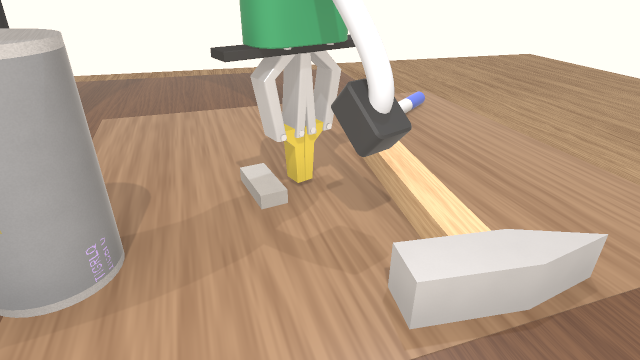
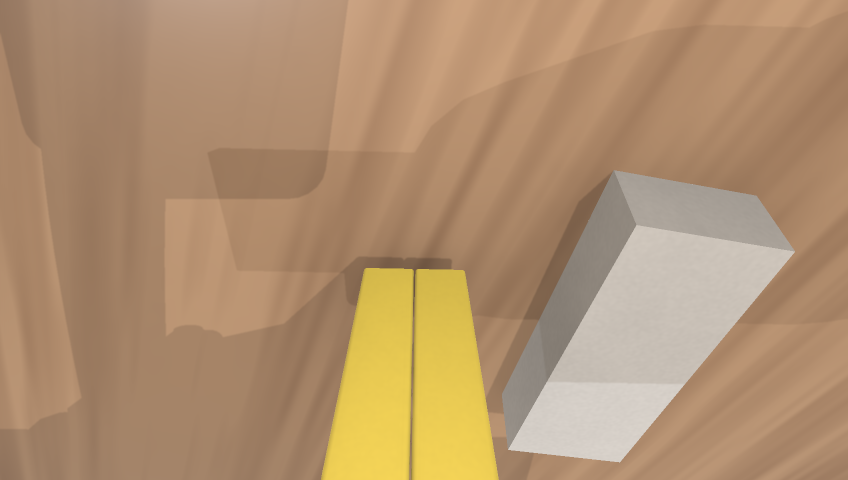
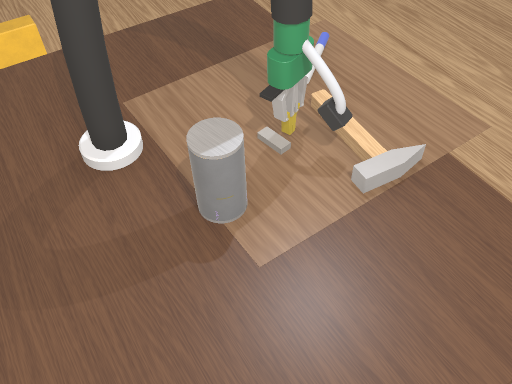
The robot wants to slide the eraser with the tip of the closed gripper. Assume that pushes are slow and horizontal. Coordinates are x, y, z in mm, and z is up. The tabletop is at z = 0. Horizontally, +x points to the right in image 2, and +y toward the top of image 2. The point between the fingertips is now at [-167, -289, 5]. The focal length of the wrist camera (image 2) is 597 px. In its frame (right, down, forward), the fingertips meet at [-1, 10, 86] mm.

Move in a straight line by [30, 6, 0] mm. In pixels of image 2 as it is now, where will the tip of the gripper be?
[629, 279]

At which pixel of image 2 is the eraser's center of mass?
[617, 338]

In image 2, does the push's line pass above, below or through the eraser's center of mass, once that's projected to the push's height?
Above it

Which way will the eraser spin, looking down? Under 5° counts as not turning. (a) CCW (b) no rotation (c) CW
c
